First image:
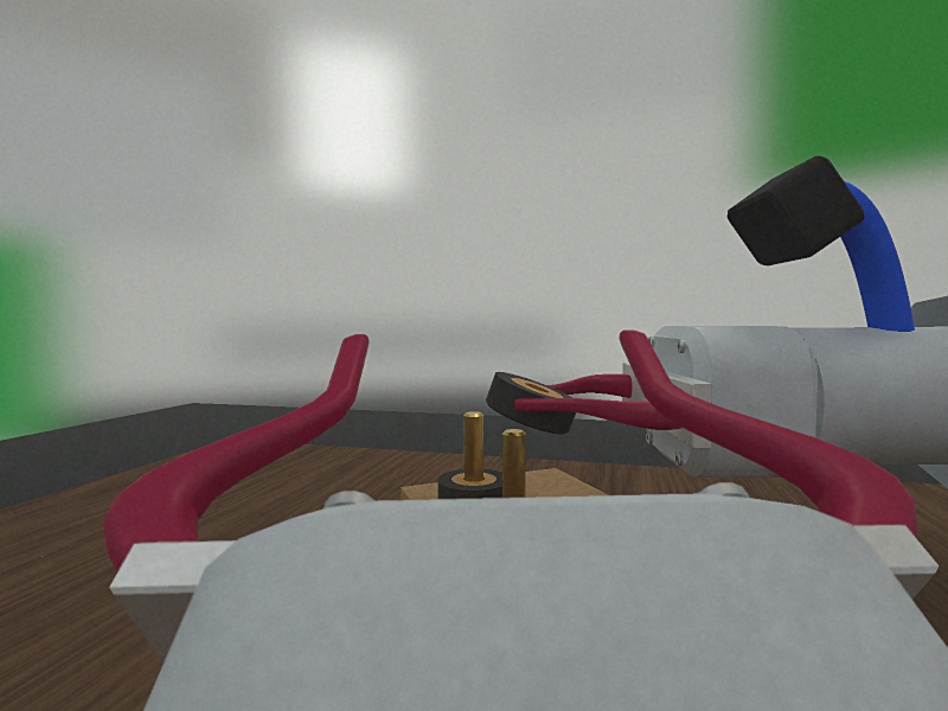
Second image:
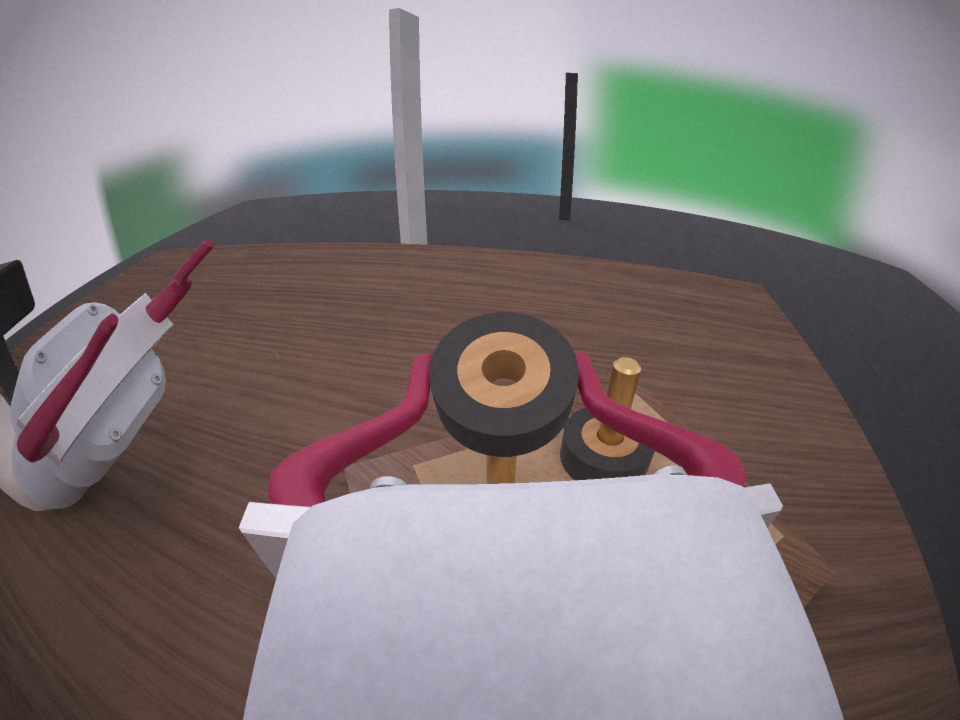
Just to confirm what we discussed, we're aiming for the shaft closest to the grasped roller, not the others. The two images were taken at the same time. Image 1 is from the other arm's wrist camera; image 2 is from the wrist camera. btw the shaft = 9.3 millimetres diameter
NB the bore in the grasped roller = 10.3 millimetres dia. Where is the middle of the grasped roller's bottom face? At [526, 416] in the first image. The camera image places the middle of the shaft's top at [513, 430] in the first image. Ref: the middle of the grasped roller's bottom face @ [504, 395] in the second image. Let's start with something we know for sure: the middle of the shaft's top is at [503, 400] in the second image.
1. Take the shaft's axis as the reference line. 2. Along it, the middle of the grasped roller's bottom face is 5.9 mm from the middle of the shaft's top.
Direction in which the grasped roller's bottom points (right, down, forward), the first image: [-0.33, 0.94, 0.12]
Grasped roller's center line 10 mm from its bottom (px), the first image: [535, 393]
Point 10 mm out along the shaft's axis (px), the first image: [513, 406]
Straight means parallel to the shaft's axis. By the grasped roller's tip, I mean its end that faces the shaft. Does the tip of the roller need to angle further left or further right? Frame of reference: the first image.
Further right
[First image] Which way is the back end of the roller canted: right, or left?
It's canted right.
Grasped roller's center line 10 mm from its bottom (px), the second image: [503, 373]
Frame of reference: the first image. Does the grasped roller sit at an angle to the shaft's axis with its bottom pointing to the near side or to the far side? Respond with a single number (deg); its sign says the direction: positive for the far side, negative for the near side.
2
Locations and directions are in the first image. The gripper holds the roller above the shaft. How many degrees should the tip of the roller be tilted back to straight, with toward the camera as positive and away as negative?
+2°
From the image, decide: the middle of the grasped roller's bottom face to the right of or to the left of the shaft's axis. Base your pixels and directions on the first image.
Right
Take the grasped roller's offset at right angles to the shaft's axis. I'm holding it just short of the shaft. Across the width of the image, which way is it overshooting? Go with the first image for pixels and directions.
To the right.
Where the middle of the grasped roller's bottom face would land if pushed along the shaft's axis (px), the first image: [526, 431]
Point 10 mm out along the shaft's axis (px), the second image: [504, 370]
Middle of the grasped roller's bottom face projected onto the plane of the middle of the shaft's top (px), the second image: [503, 412]
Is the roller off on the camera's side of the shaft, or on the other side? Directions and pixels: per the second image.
the camera's side
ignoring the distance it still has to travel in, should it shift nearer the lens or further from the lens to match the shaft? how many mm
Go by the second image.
further from the lens, 5.0 mm
